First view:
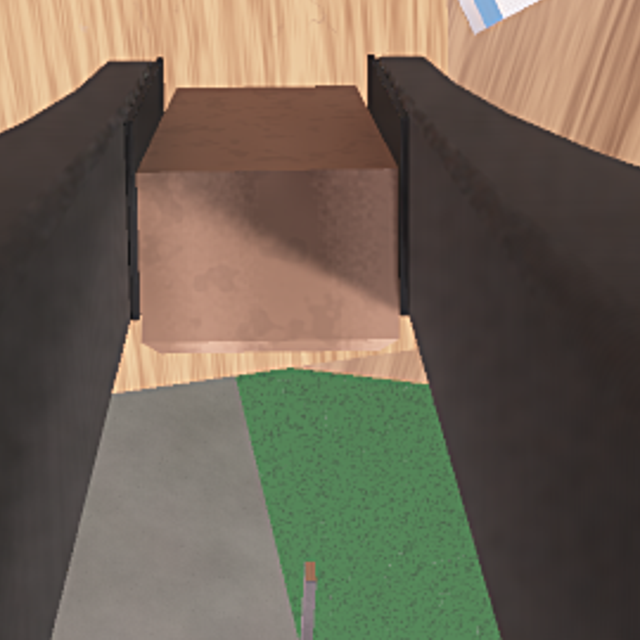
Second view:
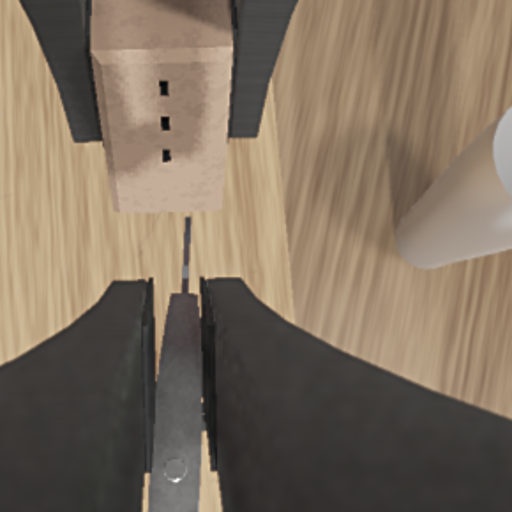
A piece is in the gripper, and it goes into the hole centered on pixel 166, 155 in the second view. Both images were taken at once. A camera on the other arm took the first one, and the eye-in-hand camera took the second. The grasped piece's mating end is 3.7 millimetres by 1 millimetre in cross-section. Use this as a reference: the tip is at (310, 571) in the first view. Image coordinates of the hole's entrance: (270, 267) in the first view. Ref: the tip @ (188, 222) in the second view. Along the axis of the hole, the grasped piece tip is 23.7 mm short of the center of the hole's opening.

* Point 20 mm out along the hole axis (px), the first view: (273, 450)
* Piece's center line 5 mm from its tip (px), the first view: (307, 621)
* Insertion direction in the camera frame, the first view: [-0.02, -0.99, -0.12]
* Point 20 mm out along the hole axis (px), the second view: (168, 256)
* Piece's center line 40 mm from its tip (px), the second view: (175, 491)
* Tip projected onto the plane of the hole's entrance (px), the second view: (184, 91)
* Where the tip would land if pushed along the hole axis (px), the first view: (307, 323)
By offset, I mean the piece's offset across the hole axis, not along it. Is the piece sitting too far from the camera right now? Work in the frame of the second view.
No
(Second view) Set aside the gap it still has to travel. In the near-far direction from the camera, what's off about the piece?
It's too near the camera.
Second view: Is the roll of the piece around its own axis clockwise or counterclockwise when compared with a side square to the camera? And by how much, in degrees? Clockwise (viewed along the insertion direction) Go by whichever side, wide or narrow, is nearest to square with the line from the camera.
Unclear from this view: somewhere between 18 degrees clockwise and 15 degrees counterclockwise. I'd look again from closer, or from another side.
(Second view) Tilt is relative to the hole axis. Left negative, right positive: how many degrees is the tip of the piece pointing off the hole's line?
4°
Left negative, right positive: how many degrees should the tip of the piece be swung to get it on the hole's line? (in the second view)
-4°
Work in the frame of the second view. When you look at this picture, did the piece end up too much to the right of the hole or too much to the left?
right
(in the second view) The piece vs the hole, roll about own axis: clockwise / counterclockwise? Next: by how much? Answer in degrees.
Hard to tell from this view: probably between 23 degrees clockwise and 10 degrees counterclockwise. I'd look again from closer, or from another side.
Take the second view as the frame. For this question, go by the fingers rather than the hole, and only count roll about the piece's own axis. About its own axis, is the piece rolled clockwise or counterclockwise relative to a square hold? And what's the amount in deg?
Unclear from this view: somewhere between 13 degrees clockwise and 20 degrees counterclockwise. I'd look again from closer, or from another side.
